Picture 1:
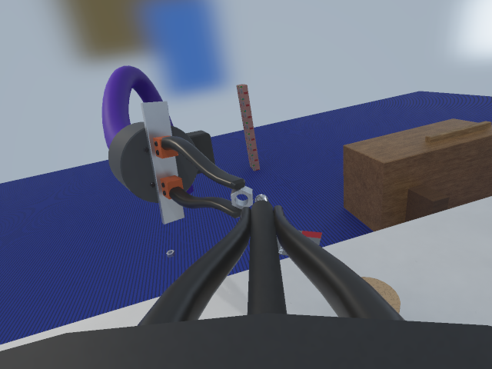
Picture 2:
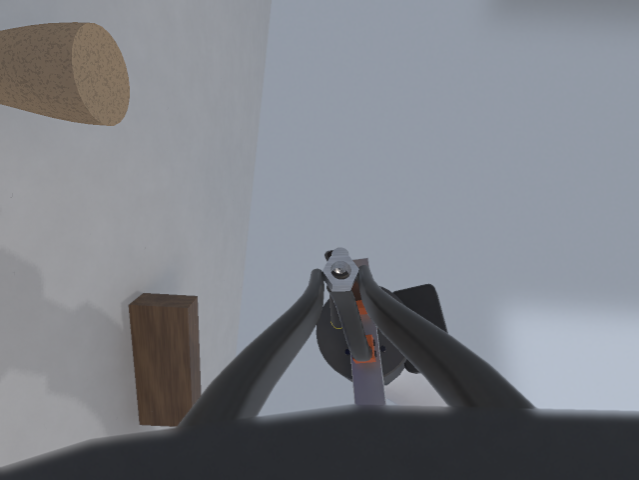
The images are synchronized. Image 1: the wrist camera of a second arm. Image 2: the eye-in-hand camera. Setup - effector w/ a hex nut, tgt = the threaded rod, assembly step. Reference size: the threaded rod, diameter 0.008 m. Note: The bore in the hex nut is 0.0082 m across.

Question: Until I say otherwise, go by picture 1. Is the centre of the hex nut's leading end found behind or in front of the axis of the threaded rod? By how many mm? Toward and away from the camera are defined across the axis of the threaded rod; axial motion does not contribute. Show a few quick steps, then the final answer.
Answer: Picture 1: leading end at x=241, y=200, threaded rod at x=261, y=200
Picture 2: leading end at x=339, y=277, threaded rod at x=340, y=254
Let g be the gap along the axis, d the offset away from picture 1's camera, and s the offset to the right in picture 1
s ≈ -11.8 mm
In picture 1 it looks 0.6 mm out along the axis: 0.41 g - 0.91 d - 0.08 s = 0.6
In picture 2 it looks -0.1 mm across the axis (right is positive): -0.98 d - 0.18 s = -0.1
Solving: g = 4.2 mm, d = 2.3 mm
Answer: Behind, 2.3 mm
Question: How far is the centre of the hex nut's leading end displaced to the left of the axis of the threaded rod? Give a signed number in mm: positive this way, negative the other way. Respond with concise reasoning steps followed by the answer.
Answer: Leading end at x=241, y=200, threaded rod at x=261, y=200
Gap along the axis ≈ 4.1 mm
Pushed straight on, it lands at x=241, y=202
Its miss has a component of 20.1 px to the left
Scale that way ≈ 1.7 px/mm
Offset = 20.1 / 1.7 = 11.8 mm
Answer: 11.8
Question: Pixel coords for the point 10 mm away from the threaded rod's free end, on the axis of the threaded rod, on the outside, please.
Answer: x=261, y=193
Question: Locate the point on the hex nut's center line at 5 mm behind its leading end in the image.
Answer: x=242, y=196
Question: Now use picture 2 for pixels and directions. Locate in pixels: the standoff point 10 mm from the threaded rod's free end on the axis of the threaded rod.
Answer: x=340, y=244
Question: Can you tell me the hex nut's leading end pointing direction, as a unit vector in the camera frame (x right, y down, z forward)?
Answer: [-0.03, 0.50, 0.87]
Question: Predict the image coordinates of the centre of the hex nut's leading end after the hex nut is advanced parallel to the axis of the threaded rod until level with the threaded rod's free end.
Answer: x=339, y=280
